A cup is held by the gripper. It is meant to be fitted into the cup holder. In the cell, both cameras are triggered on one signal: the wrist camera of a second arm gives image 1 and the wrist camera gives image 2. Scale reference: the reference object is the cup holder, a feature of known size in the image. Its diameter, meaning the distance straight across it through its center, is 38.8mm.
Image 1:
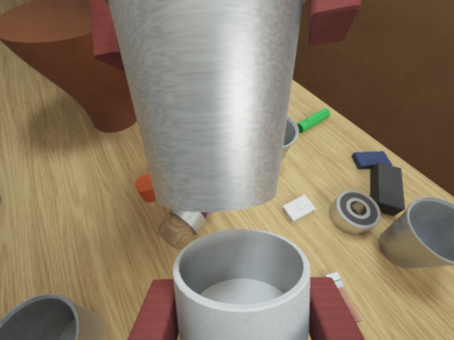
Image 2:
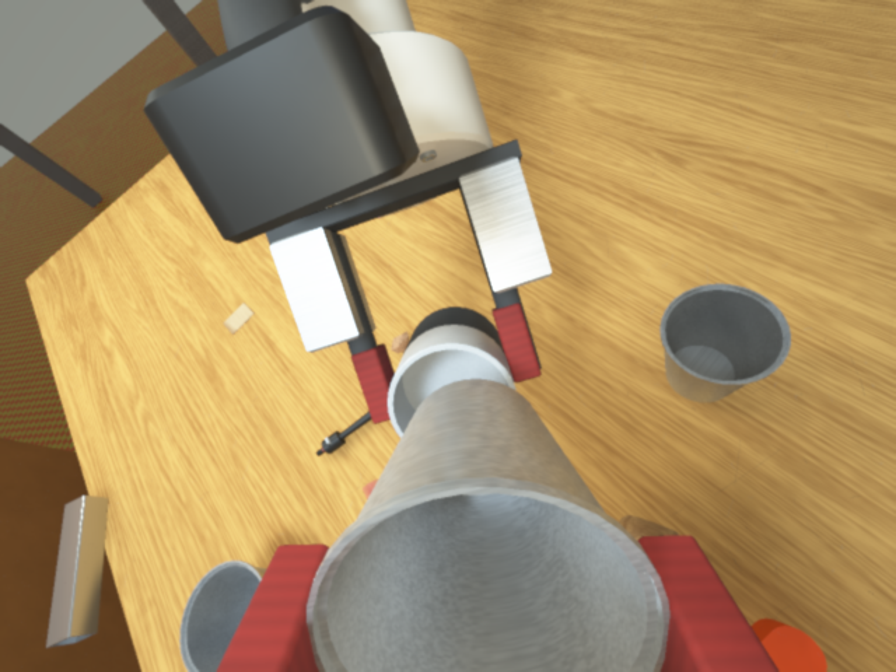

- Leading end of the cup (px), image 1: (217, 192)
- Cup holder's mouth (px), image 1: (240, 257)
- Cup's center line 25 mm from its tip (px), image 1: (213, 110)
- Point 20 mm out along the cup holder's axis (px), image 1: (237, 197)
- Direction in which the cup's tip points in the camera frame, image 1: [0.04, 0.99, 0.15]
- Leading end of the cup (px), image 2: (475, 440)
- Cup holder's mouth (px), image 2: (452, 406)
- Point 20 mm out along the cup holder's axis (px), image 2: (450, 437)
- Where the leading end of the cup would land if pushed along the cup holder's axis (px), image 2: (473, 406)
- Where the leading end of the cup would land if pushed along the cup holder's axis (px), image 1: (220, 253)

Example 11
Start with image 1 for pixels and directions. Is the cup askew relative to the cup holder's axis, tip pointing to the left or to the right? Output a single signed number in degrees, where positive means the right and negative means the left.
0

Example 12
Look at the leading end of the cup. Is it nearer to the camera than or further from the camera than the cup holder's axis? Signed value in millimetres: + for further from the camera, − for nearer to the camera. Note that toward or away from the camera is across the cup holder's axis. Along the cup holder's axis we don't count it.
2.4

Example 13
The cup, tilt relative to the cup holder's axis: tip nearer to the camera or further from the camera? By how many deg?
Nearer, 1°

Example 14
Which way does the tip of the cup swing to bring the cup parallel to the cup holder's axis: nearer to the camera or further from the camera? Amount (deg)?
Further, 1°

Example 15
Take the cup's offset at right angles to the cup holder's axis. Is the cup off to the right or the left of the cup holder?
It's off to the left.

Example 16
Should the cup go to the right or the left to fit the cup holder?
It should go to the right.
